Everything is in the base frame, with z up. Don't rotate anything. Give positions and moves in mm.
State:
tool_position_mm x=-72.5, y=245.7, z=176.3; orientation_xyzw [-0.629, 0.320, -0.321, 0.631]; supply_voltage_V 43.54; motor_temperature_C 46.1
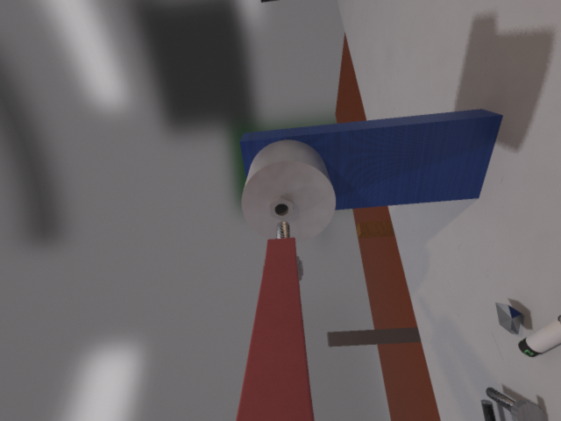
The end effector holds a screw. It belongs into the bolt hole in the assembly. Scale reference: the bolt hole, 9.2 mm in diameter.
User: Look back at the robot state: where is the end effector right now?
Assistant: x=-72.5, y=245.7, z=176.3
